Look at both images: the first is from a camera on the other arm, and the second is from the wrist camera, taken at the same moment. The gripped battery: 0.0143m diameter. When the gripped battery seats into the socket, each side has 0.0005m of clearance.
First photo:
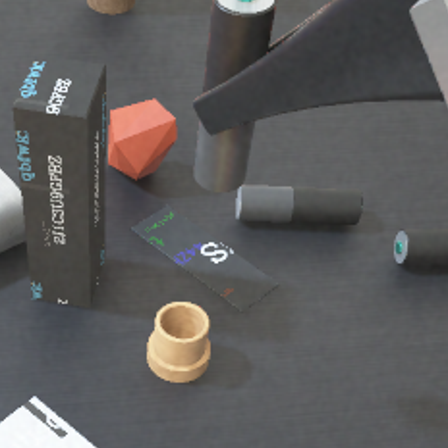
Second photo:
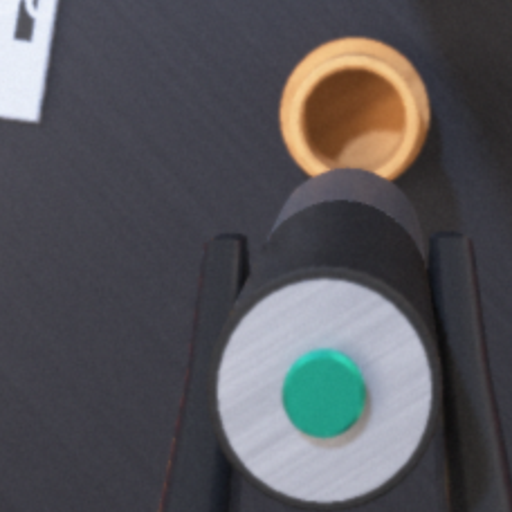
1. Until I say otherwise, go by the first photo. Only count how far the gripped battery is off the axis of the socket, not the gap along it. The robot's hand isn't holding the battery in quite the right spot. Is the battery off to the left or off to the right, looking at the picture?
It's off to the right.
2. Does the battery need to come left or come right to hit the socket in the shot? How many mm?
Left, 4.8 mm
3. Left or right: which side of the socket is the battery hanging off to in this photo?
right
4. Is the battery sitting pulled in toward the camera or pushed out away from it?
Pulled in toward the camera, 3.0 mm.
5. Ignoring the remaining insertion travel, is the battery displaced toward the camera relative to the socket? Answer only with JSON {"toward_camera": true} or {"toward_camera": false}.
{"toward_camera": true}
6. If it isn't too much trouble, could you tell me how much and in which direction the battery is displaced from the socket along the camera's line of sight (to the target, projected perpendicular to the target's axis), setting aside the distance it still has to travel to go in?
3.0 mm toward the camera
